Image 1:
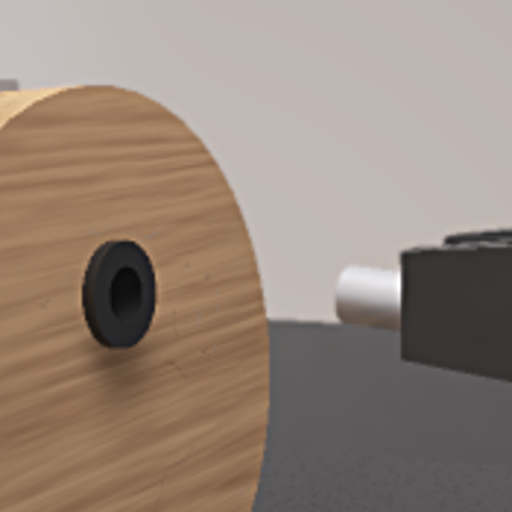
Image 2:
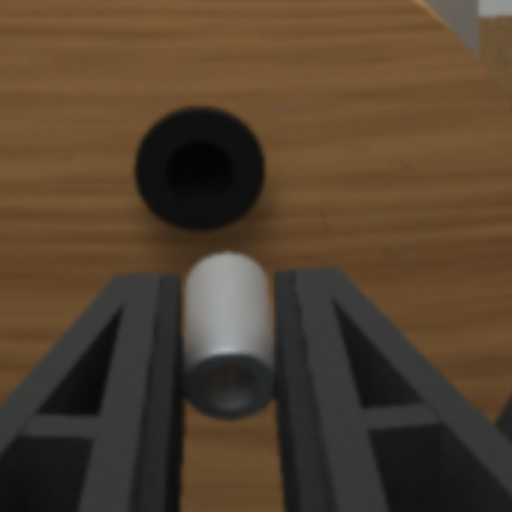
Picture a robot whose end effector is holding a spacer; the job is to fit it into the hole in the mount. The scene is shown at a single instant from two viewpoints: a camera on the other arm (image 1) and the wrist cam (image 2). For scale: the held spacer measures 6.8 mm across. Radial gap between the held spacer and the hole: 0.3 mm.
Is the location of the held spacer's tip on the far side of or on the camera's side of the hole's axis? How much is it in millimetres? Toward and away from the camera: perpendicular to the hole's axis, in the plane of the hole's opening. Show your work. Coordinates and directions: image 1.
Image 1: tip at [347, 294], hole at [126, 294]
Image 2: tip at [226, 287], hole at [199, 172]
Let g be the gap along the axis, d the offset away from image 1's camera, and s the offset downward in image 1
s ≈ -0.9 mm
In image 1 it looks 26.8 mm out along the axis: 0.81 g + 0.58 d = 26.8
In image 2 it looks 2.6 mm across the axis (right is positive): 0.99 d - 0.12 s = 2.6
Solving: g = 31.3 mm, d = 2.5 mm
Final answer: 2.5 mm to the far side
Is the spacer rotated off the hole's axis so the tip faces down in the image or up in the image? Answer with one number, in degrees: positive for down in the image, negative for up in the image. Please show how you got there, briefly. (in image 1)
Tip at [347, 294]
10 mm back along its center line: [424, 305]
If it were straight, that would be at [425, 296]
The difference has a component of 9.2 px down in the image
At about 8.68 px/mm, that's 9.2 / 8.68 = 1.1 mm
Its tail end leans asin(1.1 / 10) = 6° that way, so its tip points up in the image
Final answer: -6
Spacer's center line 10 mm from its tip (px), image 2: [228, 353]
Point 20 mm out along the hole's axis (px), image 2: [197, 242]
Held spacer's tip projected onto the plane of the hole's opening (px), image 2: [224, 168]
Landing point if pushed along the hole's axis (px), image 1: [137, 288]
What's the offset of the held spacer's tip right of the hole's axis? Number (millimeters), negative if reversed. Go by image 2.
+2.6
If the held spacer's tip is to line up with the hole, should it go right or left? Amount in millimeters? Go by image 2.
2.6 mm left
